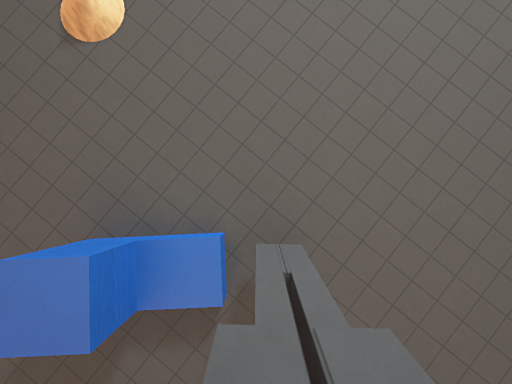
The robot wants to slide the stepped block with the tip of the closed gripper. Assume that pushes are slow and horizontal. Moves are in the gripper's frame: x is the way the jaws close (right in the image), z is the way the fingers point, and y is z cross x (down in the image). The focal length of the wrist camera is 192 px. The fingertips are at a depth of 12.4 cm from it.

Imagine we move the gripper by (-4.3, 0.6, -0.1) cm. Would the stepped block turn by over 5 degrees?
No
